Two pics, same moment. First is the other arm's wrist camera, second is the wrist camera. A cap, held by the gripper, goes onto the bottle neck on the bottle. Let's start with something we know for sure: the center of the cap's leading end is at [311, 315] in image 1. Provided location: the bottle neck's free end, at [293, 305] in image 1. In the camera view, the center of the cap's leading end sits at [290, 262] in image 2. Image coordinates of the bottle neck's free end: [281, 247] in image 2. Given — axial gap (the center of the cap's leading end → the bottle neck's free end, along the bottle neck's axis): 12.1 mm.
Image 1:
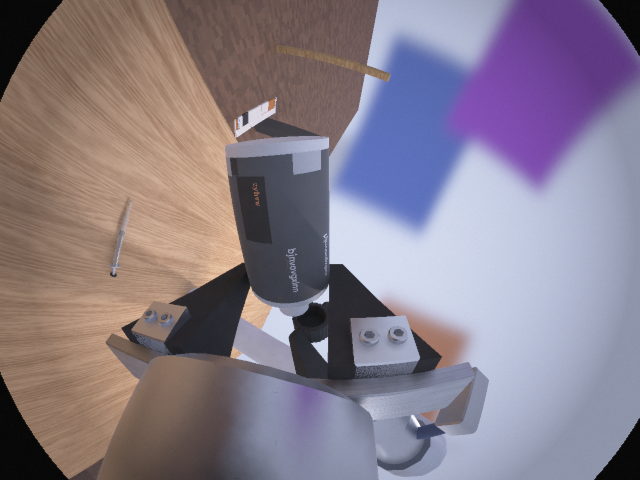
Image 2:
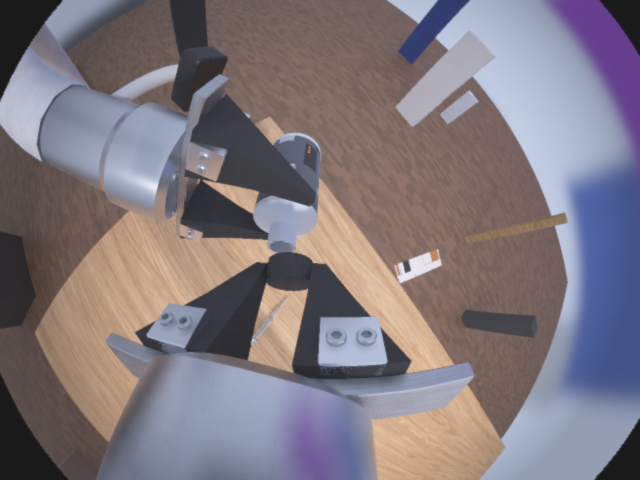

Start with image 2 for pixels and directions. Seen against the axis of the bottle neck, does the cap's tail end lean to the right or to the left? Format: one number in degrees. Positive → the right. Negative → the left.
1
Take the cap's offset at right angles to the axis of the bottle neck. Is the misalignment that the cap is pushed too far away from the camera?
No
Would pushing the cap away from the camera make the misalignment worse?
No
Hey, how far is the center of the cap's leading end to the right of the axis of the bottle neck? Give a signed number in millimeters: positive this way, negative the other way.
6.4
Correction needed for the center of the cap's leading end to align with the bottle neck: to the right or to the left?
left
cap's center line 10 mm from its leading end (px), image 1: [312, 325]
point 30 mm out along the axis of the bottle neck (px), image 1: [298, 335]
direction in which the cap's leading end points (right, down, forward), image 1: [-0.02, -0.88, -0.48]
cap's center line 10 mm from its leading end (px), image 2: [289, 279]
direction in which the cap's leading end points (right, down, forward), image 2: [-0.02, -0.85, 0.53]
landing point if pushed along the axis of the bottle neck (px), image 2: [292, 243]
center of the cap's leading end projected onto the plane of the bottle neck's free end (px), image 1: [310, 302]
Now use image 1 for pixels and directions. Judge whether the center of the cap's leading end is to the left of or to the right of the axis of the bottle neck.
right
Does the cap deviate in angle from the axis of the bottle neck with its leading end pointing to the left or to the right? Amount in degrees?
1° left
